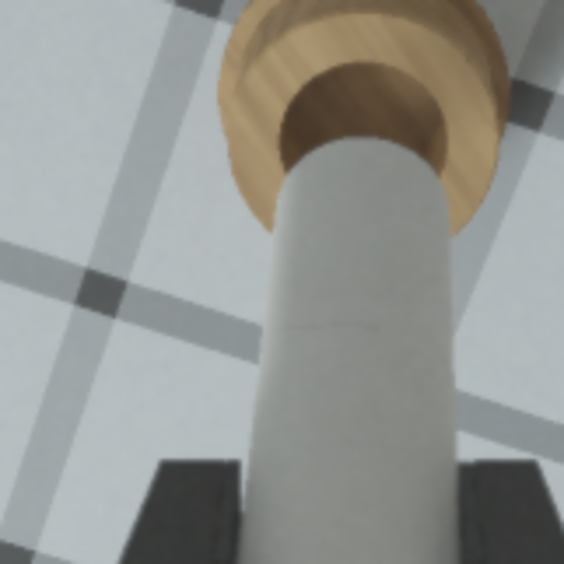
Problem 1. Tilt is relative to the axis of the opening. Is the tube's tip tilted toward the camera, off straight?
Yes.
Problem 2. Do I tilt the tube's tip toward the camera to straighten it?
No.
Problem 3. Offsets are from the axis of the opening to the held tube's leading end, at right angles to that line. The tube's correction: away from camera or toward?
Toward the camera.
